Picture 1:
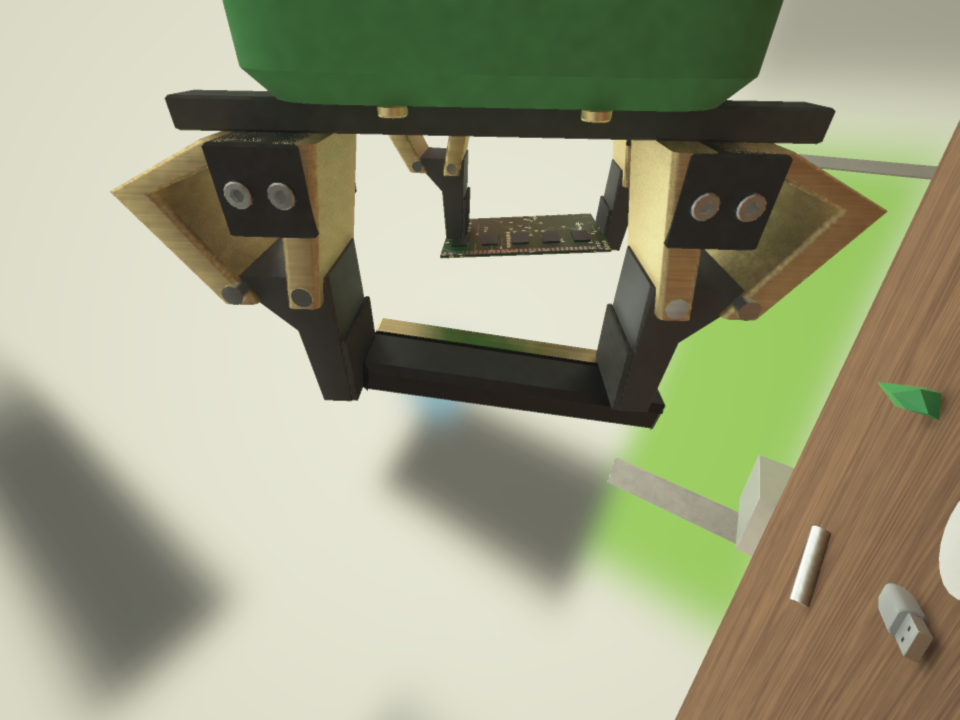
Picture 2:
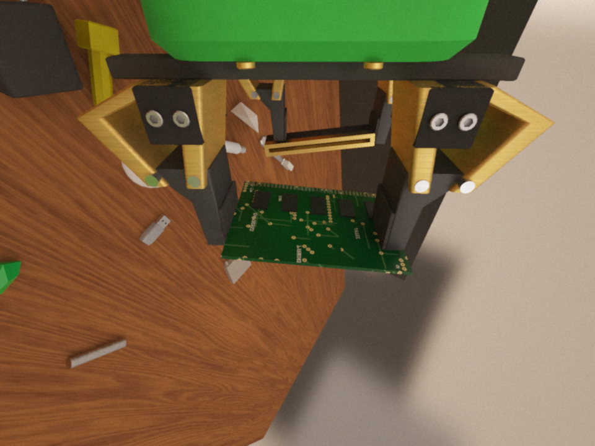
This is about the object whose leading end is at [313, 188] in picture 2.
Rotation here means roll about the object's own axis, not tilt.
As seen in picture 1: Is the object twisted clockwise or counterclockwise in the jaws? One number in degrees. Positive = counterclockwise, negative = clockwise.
6
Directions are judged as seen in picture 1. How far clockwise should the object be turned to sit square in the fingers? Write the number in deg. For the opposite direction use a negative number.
6
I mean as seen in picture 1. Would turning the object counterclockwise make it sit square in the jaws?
no
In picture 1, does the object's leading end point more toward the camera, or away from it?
toward
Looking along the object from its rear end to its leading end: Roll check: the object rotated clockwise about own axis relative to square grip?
yes
